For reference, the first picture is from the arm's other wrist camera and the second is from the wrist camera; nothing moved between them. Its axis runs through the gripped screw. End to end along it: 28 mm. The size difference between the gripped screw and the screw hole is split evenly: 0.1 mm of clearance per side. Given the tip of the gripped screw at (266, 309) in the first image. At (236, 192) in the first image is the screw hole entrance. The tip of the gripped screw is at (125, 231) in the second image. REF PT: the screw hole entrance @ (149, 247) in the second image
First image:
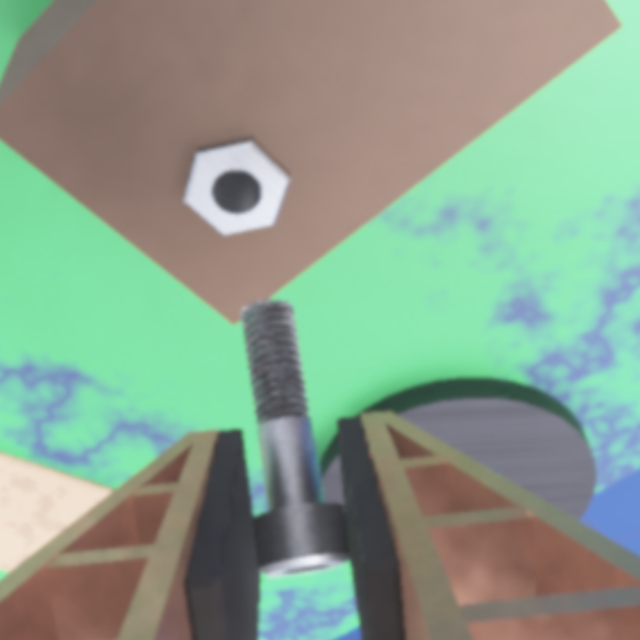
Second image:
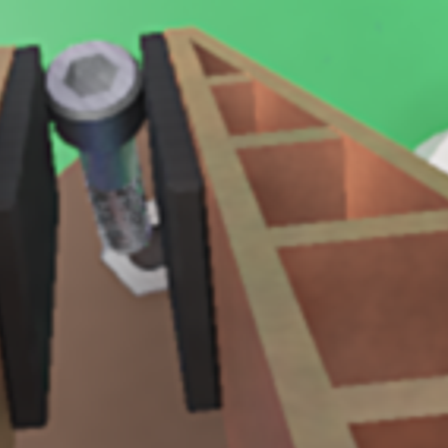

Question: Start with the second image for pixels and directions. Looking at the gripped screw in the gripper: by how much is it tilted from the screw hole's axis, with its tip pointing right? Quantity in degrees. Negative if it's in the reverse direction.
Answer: 7
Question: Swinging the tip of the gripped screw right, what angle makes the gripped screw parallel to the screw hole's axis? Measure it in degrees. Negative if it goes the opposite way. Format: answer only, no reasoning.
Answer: -7
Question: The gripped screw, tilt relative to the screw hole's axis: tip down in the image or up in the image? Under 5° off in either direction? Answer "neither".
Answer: Down
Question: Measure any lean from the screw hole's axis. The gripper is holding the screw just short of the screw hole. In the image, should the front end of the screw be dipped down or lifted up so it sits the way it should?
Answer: up
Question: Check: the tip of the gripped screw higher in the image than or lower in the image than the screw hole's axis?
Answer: Higher
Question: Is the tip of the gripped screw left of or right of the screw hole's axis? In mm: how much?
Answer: Left, 3.3 mm
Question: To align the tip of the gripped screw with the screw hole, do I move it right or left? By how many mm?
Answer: Right, 3.3 mm
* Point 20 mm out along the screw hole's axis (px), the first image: (235, 292)
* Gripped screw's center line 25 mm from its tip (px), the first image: (302, 542)
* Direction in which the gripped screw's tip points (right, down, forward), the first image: [-0.15, -0.95, 0.27]
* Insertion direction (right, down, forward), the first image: [-0.05, -0.69, 0.72]
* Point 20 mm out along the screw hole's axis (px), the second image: (155, 247)
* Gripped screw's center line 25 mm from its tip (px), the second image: (94, 93)
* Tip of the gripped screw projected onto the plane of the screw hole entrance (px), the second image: (124, 233)
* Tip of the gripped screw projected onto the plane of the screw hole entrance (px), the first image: (264, 205)
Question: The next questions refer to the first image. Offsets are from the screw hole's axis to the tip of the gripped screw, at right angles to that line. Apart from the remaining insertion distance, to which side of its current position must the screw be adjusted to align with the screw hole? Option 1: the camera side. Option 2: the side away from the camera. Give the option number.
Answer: 1
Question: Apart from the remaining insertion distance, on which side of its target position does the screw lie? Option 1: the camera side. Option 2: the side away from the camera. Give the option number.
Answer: 2
